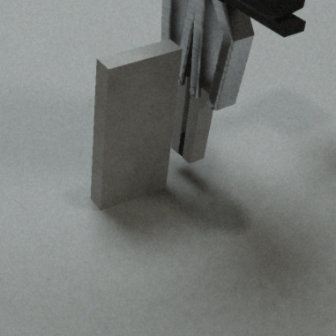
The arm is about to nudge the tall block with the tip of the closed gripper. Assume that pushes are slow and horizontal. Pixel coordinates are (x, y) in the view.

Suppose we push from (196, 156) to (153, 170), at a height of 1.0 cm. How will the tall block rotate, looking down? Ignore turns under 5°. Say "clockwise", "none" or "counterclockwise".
none
